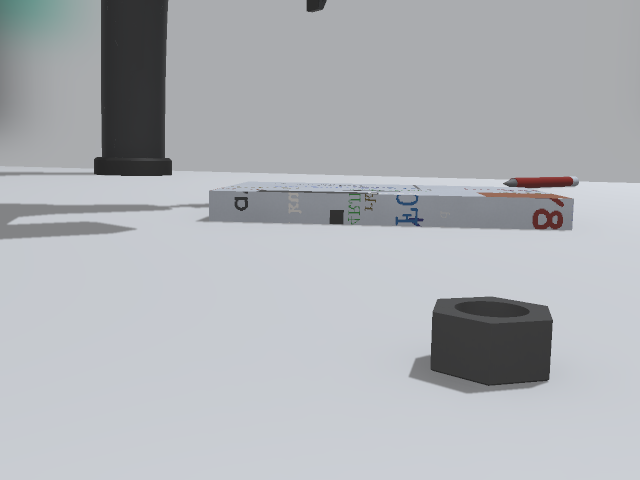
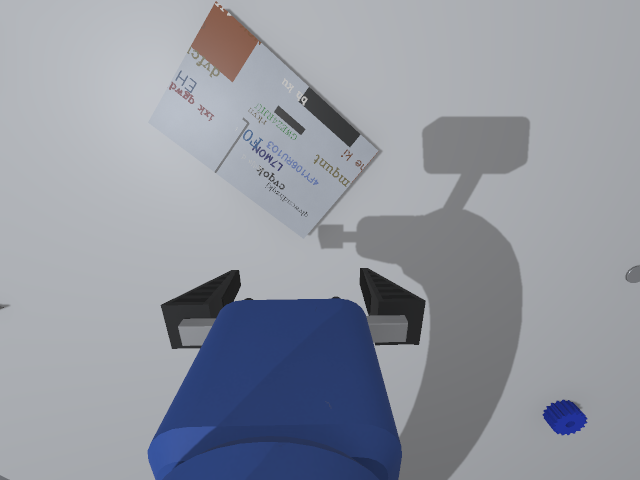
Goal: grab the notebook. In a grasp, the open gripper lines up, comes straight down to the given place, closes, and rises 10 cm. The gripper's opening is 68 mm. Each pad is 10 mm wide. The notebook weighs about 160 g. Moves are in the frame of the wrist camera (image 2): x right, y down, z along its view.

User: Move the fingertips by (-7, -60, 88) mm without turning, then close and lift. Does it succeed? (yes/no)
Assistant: no
